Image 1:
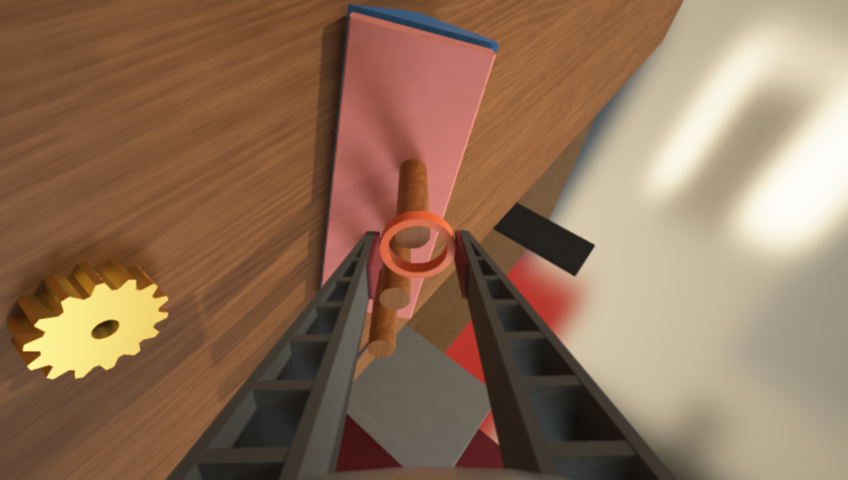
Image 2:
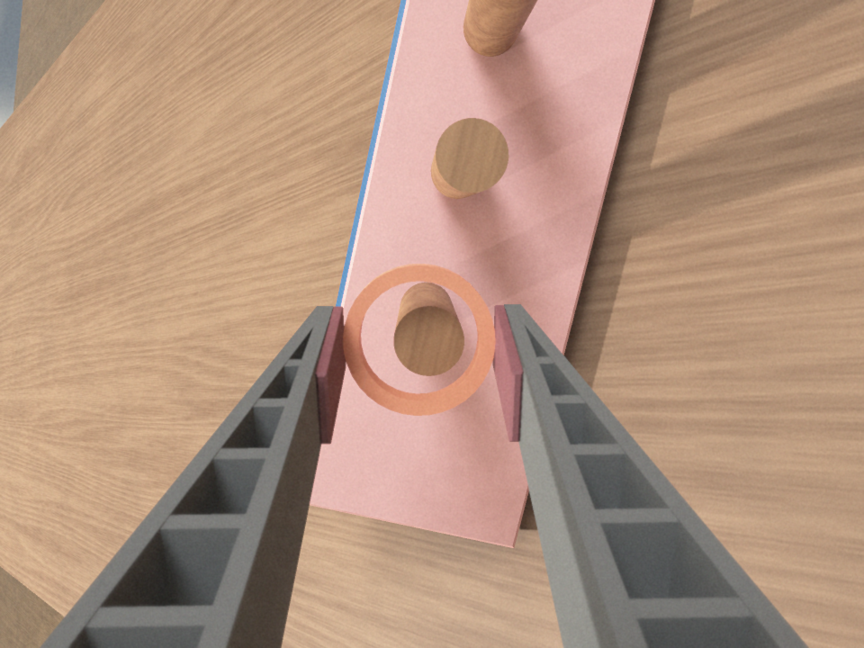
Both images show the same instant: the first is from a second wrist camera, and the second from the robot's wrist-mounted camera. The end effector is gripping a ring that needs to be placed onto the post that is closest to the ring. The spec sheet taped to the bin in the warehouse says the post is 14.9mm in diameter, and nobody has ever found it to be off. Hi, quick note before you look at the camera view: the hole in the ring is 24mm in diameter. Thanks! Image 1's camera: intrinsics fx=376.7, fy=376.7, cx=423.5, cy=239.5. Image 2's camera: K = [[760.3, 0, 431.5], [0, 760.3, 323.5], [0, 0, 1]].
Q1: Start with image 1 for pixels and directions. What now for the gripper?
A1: It's lined up and straight, so slide it straight on.
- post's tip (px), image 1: (412, 234)
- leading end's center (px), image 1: (417, 241)
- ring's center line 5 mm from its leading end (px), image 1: (417, 248)
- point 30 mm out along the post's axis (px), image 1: (412, 285)
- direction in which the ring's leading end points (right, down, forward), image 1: [-0.02, -0.60, 0.80]
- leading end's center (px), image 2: (419, 336)
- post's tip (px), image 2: (429, 341)
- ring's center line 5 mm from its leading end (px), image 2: (419, 340)
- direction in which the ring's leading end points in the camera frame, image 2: [-0.02, -0.14, 0.99]
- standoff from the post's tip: 3 mm
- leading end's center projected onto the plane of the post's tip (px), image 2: (419, 334)
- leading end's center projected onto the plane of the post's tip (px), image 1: (417, 237)
